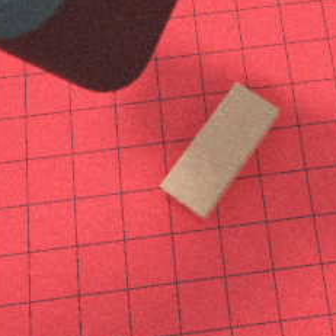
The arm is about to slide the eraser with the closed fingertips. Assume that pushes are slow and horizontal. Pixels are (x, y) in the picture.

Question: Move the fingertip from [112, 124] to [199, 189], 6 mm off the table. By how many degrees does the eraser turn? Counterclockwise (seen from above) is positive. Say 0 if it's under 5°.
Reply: 40
